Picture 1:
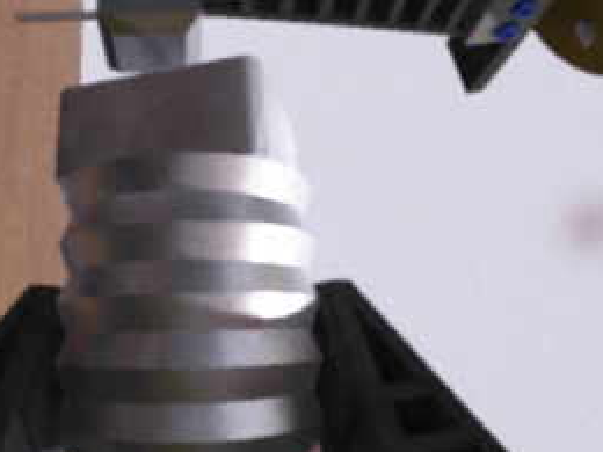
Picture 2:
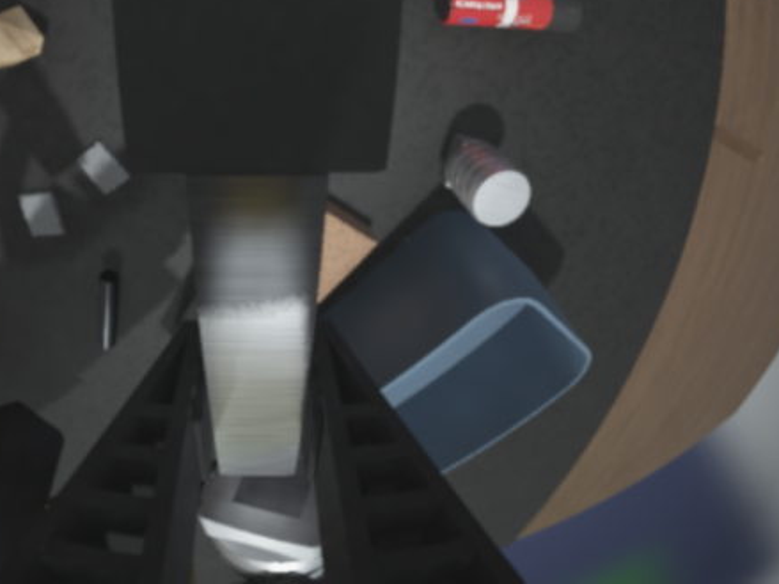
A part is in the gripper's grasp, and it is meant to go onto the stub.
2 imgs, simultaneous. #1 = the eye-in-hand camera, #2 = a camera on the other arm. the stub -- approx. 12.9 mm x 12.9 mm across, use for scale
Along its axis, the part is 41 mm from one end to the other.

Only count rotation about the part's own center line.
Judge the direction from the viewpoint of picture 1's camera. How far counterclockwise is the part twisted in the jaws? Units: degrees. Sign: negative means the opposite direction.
18

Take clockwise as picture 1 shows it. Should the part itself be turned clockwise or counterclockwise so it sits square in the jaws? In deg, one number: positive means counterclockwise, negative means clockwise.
-18

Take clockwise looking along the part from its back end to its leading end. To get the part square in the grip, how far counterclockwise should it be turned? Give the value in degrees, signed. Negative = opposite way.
-18

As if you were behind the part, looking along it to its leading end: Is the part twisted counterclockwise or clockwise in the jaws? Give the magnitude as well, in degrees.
counterclockwise, 18°

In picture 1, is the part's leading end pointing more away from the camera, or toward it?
away
